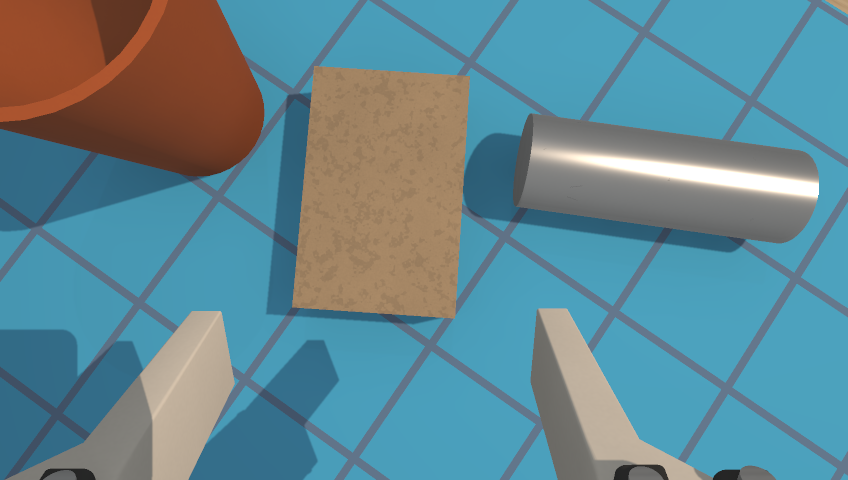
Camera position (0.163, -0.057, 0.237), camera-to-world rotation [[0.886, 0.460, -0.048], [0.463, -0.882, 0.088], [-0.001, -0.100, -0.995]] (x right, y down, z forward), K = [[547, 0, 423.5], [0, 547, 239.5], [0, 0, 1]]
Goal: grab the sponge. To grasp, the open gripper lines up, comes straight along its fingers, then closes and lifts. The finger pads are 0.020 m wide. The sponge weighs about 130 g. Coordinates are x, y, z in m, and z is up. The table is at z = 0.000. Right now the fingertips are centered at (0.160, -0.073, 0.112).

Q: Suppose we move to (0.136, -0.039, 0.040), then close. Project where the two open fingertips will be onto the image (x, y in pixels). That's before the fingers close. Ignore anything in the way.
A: (288, 215) and (477, 214)

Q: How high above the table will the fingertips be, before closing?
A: 0.040 m

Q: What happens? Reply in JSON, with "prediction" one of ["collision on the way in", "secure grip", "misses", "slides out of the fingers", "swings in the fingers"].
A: {"prediction": "misses"}
